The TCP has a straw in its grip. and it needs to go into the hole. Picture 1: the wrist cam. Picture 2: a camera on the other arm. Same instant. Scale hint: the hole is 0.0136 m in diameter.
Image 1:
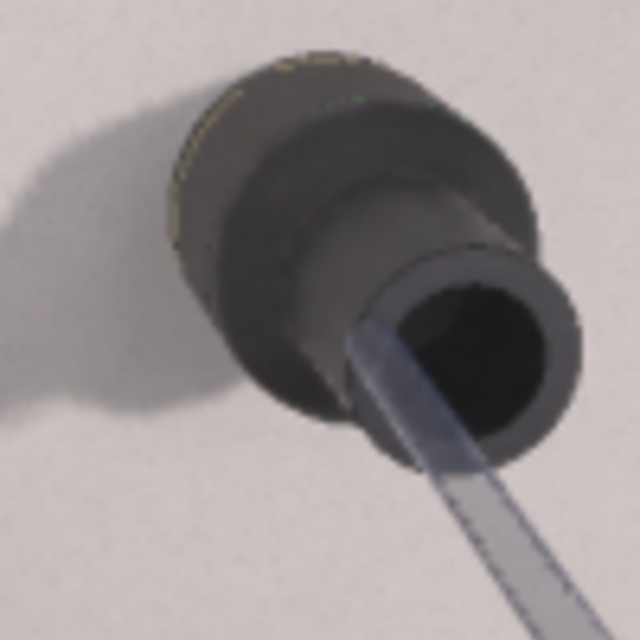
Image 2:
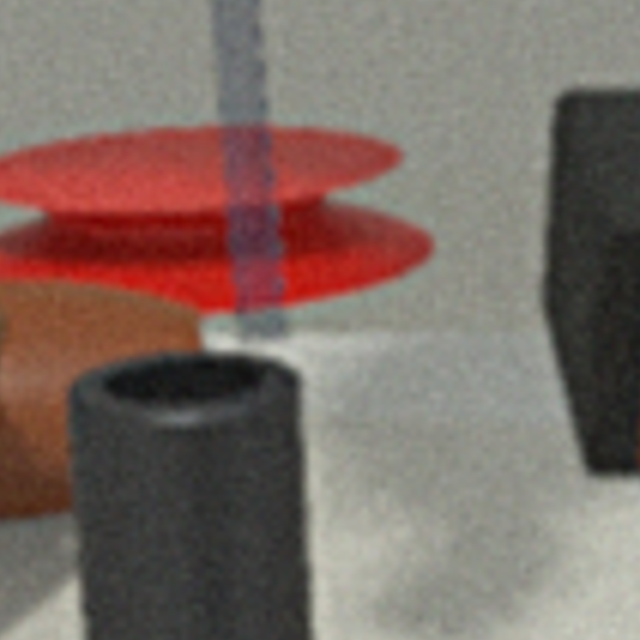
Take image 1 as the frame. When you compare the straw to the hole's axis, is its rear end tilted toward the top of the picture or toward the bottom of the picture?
Down

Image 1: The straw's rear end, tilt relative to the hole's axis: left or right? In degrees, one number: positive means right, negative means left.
-0.1

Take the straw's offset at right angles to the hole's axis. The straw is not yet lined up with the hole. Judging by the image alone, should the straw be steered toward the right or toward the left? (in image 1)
Toward the right

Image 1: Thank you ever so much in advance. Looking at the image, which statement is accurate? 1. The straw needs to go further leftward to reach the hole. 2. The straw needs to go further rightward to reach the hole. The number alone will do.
2

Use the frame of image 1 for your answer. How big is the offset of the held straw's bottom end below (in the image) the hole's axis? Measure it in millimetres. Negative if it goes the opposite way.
-2

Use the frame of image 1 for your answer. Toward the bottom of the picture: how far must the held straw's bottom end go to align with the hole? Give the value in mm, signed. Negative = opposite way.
+2
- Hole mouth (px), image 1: [465, 364]
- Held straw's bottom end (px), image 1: [371, 344]
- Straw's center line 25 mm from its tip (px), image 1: [435, 438]
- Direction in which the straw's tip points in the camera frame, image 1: [0.00, -0.43, 0.90]
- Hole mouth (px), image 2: [184, 380]
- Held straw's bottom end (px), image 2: [262, 339]
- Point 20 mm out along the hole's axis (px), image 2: [170, 143]
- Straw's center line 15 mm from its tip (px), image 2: [248, 166]
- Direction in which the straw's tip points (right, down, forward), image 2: [0.08, 0.98, 0.15]
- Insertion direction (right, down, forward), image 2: [0.05, 0.98, 0.18]
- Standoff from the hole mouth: 2 mm
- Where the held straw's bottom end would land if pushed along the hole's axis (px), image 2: [263, 358]
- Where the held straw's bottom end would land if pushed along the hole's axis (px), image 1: [367, 339]

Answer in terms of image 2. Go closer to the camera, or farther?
Closer.

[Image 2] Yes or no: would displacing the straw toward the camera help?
Yes
